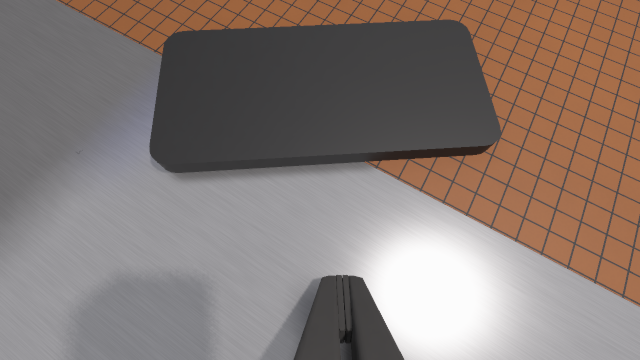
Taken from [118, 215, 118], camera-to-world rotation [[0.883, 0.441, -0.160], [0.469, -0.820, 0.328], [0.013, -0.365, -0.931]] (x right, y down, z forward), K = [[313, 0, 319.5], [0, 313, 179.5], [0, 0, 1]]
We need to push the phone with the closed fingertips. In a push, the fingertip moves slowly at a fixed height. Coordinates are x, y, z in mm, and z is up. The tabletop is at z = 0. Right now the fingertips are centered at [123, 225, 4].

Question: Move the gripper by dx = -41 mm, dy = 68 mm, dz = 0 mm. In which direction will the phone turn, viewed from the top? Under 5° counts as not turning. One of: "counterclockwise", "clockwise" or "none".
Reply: none
